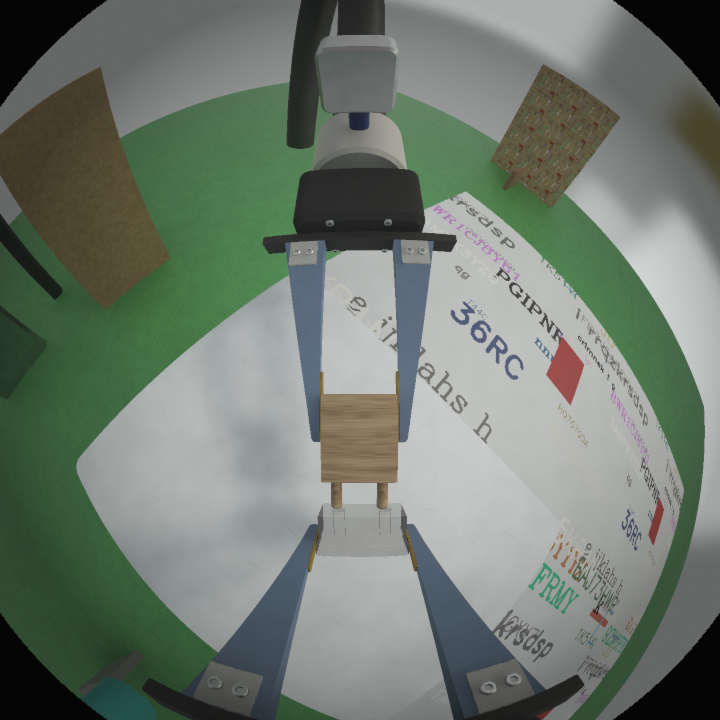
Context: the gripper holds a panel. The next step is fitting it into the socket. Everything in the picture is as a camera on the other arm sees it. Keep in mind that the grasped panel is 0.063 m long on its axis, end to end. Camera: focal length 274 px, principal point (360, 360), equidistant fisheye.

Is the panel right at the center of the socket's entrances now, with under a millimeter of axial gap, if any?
Yes
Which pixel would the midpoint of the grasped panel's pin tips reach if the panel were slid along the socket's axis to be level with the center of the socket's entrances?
(359, 508)
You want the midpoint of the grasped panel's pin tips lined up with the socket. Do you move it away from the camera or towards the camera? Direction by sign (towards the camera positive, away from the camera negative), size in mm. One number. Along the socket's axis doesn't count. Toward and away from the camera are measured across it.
+2.5
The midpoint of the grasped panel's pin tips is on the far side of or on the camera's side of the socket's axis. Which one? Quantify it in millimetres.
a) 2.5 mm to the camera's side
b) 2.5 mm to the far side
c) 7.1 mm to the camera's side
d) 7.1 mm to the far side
b
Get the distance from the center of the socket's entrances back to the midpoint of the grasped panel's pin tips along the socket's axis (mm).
0.2 mm
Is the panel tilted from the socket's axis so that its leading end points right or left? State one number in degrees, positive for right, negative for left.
0
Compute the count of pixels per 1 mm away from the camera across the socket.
0.6
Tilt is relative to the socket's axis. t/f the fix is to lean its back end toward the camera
true
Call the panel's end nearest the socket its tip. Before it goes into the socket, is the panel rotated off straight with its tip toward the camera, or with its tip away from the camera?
It's rotated with its tip toward the camera.
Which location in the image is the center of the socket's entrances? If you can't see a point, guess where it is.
(362, 509)
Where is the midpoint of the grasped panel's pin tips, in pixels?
(359, 507)
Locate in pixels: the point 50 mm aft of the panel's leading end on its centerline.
(359, 419)
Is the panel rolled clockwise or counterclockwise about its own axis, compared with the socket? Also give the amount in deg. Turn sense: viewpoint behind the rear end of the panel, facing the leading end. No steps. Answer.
Clockwise, 1°
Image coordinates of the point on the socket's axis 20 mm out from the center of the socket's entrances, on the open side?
(362, 475)
